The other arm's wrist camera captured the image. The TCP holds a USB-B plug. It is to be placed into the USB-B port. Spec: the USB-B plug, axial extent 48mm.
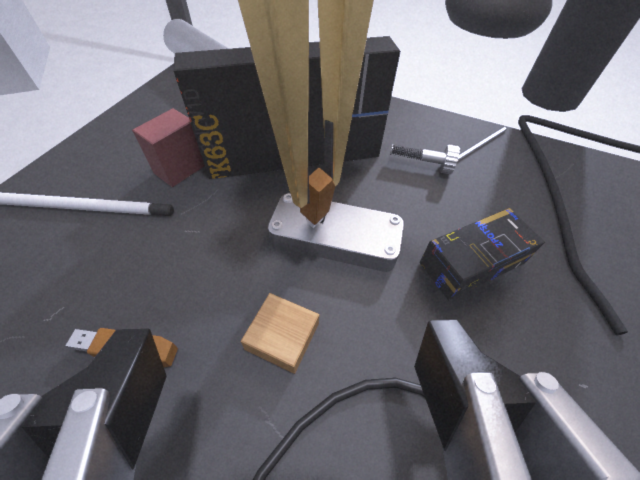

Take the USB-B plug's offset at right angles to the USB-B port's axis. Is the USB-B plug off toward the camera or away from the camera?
toward the camera
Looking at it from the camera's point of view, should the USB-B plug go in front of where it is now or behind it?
behind
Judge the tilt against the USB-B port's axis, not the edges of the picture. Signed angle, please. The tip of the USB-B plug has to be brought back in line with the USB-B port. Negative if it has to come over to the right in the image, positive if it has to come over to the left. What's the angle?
-3°
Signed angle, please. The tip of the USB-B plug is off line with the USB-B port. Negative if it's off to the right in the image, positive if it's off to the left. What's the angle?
3°
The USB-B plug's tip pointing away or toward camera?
away
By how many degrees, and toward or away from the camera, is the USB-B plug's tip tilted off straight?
18 degrees, away from the camera.
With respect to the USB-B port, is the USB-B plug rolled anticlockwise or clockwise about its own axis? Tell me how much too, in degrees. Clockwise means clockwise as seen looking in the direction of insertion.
28° clockwise
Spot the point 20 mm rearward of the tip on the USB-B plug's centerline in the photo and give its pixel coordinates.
(315, 205)
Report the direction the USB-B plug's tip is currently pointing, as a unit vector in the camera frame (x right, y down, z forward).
[-0.07, 0.31, 0.95]
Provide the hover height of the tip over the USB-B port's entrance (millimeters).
3.3
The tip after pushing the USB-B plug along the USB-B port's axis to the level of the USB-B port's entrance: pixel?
(313, 223)
